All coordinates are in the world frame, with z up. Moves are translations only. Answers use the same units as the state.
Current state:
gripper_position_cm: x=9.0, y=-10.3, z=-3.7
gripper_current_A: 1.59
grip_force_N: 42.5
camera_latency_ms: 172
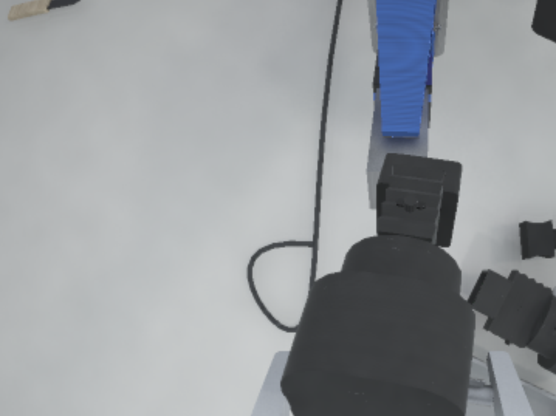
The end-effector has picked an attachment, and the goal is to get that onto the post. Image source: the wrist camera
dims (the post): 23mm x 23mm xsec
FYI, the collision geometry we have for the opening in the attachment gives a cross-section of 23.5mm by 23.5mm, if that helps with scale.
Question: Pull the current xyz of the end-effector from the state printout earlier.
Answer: x=9.0, y=-10.3, z=-3.7
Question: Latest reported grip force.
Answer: 42.5 N
